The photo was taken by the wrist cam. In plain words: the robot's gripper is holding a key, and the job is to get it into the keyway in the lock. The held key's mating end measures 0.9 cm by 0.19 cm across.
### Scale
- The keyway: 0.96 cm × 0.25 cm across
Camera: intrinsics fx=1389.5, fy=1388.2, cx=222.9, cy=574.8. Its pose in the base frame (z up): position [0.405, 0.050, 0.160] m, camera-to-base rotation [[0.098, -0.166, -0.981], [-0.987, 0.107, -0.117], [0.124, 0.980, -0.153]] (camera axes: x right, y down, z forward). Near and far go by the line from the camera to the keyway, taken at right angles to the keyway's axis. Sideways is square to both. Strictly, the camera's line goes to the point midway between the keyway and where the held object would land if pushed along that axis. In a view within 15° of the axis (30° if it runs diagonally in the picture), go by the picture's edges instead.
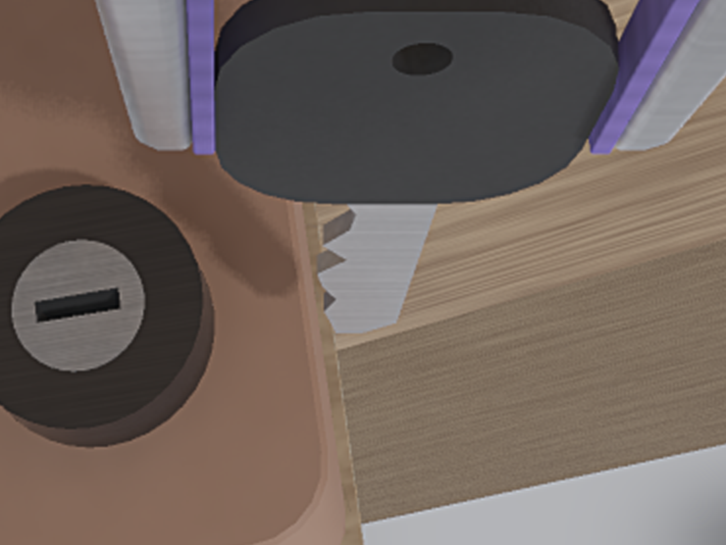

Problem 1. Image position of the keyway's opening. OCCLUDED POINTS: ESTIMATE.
[77, 305]

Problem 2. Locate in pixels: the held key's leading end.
[348, 324]

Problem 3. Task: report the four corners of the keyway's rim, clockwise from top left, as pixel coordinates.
[34, 301], [118, 287], [121, 309], [36, 323]

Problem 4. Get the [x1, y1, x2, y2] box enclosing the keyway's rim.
[34, 287, 121, 323]

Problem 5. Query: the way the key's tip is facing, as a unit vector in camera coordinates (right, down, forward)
[0.00, 0.17, 0.99]

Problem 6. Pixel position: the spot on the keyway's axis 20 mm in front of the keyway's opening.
[27, 237]

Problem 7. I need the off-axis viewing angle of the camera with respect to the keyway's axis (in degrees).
23

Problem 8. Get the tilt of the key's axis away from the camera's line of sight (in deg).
21

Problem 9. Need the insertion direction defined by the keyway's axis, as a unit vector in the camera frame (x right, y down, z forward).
[0.14, 0.14, 0.98]

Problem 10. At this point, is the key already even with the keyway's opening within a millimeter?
No

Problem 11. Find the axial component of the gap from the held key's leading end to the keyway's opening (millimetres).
5

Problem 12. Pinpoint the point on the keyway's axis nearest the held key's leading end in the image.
[66, 290]

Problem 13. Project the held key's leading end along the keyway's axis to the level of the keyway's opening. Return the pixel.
[351, 338]

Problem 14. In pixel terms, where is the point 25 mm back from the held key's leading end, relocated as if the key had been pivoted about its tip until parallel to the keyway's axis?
[334, 233]

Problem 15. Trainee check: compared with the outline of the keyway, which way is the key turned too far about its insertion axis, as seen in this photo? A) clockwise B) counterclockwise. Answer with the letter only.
A

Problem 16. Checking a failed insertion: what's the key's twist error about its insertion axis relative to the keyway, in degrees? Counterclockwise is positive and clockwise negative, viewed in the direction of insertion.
-7°

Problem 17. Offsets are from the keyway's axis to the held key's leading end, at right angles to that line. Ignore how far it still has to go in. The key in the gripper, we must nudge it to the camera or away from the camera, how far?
Away from the camera, 17 mm.

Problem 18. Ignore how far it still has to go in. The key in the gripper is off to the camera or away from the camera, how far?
To the camera, 17 mm.

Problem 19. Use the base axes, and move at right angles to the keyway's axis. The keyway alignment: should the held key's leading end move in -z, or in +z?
-z

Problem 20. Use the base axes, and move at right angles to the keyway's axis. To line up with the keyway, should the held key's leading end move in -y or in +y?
+y

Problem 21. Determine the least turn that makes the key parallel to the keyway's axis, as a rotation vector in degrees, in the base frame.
[0, -1, 8]

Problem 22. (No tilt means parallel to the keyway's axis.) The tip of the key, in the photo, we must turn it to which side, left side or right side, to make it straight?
right

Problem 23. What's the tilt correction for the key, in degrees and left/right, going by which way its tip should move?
8° right

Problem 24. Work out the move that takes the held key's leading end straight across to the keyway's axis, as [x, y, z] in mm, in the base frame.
[-6.9, 28.3, -8.8]

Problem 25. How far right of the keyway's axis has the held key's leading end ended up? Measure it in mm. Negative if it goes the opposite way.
25

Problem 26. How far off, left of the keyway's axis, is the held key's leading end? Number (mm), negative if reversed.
-25

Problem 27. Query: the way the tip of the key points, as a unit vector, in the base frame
[-1.00, -0.10, 0.02]

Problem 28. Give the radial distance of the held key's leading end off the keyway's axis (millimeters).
30
